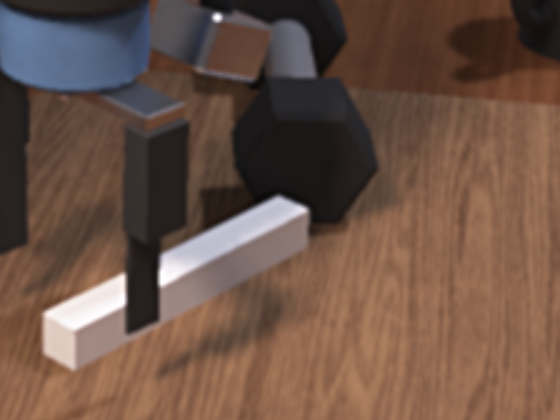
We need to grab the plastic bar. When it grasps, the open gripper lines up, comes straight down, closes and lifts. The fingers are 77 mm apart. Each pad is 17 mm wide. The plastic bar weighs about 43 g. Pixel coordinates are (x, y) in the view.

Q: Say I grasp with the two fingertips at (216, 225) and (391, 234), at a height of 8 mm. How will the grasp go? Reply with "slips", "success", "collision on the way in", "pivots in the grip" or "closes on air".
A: slips
